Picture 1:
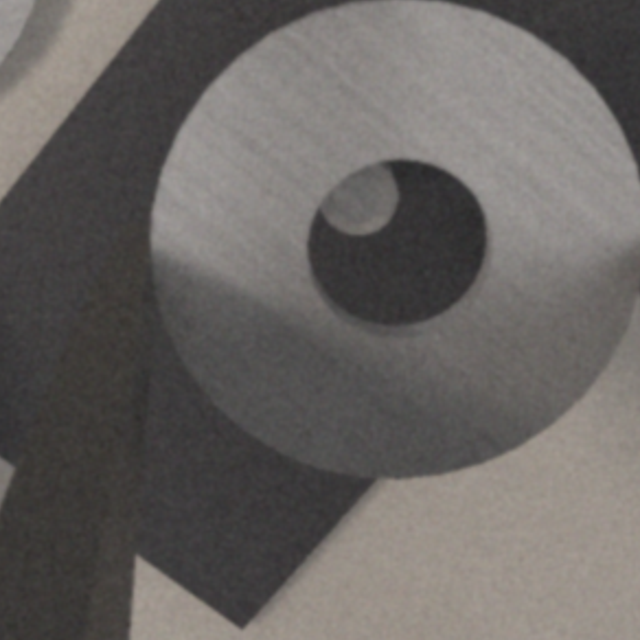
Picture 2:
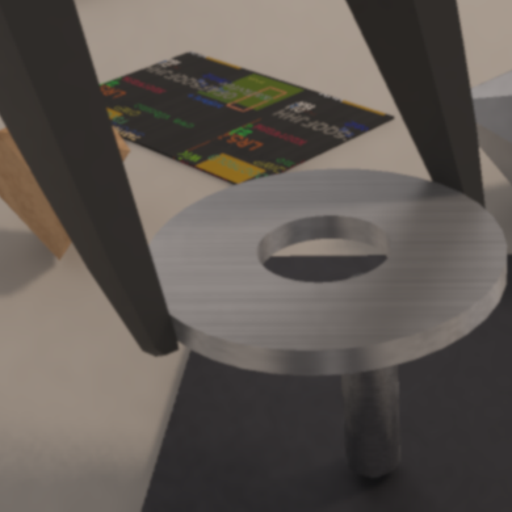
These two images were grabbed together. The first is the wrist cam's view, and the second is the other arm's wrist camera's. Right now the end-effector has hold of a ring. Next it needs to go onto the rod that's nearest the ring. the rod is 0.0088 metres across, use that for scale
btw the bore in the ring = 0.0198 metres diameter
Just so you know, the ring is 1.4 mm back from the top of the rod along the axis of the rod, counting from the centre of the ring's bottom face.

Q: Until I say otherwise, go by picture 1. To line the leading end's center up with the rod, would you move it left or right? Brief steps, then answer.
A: Leading end at [396, 240], rod at [359, 200]
Gap along the axis ≈ 1.4 mm
Pushed straight on, it lands at [395, 236]
Its miss has a component of 37.0 px right
Scale that way ≈ 9.04 px/mm
Offset = 37.0 / 9.04 = 4.1 mm
=> Left

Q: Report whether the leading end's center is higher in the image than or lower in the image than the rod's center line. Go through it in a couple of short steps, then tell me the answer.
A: Leading end at [396, 240], rod at [359, 200]
Gap along the axis ≈ 1.4 mm
Pushed straight on, it lands at [395, 236]
Its miss has a component of 36.4 px down in the image
Scale that way ≈ 8.78 px/mm
Offset = 36.4 / 8.78 = 4.1 mm
=> Lower
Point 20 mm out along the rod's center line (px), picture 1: [368, 249]
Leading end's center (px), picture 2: [325, 271]
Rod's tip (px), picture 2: [365, 281]
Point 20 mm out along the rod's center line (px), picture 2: [359, 158]
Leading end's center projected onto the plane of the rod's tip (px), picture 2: [326, 279]
